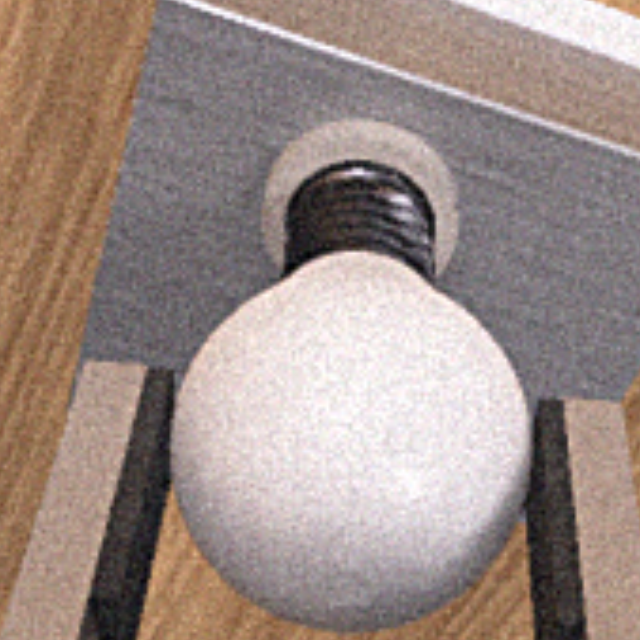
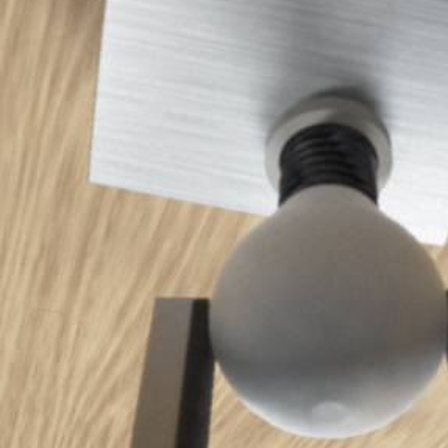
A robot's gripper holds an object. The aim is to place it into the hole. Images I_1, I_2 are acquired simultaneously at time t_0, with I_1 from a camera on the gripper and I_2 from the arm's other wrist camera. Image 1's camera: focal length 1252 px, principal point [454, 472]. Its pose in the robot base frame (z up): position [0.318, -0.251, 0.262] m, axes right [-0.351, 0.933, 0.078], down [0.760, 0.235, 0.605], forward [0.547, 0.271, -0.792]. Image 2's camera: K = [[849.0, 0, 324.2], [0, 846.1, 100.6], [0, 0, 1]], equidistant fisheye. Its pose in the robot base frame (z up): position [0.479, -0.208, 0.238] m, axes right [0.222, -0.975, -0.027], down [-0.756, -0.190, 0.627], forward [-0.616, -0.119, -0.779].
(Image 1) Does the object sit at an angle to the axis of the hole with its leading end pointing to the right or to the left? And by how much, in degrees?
0°
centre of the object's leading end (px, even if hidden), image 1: [360, 228]
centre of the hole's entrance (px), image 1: [360, 227]
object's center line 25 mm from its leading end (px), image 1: [355, 367]
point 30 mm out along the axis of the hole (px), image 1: [353, 400]
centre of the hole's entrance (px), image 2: [328, 164]
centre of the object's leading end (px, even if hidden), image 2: [328, 165]
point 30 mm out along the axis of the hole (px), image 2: [330, 282]
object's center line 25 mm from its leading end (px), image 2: [328, 261]
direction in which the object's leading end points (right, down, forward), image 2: [0.00, -0.52, 0.85]
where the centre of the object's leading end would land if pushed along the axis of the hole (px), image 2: [328, 164]
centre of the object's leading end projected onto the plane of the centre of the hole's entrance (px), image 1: [360, 227]
